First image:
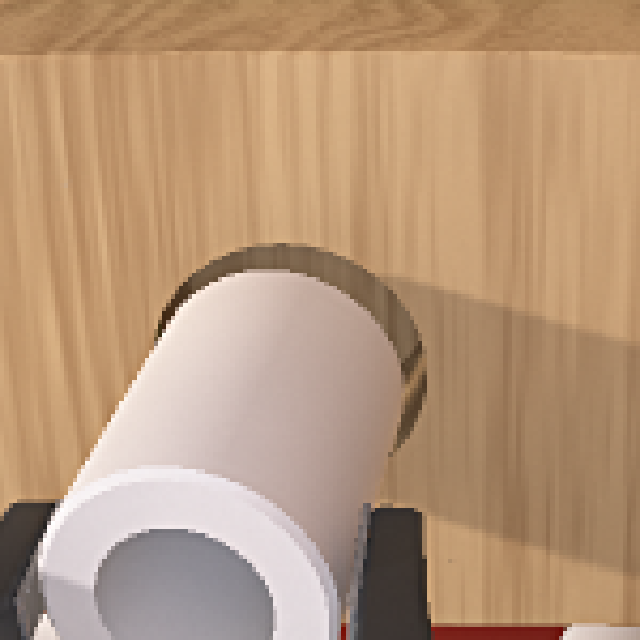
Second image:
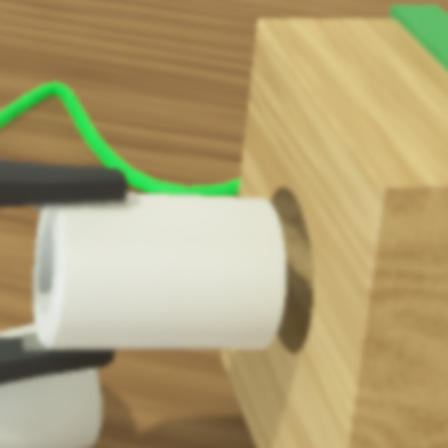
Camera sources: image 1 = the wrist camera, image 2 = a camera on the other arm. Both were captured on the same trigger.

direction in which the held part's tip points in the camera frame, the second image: [0.96, 0.10, 0.26]
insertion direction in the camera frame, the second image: [0.97, 0.02, 0.24]
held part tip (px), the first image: (279, 386)
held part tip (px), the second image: (260, 272)
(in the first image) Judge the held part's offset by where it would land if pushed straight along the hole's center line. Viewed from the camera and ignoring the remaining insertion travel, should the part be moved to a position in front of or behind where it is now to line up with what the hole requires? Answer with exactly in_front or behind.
behind
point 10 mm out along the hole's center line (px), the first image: (278, 411)
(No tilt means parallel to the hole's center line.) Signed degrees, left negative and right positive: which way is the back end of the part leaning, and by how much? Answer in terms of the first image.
-4°
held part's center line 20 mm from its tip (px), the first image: (241, 471)
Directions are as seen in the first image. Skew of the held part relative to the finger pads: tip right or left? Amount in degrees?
5° right
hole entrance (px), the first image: (288, 372)
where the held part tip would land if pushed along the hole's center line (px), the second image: (289, 271)
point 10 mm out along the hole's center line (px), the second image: (241, 271)
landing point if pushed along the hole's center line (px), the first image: (285, 362)
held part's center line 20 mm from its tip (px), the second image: (168, 270)
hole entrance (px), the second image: (286, 268)
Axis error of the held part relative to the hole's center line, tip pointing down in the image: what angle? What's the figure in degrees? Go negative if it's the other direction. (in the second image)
4
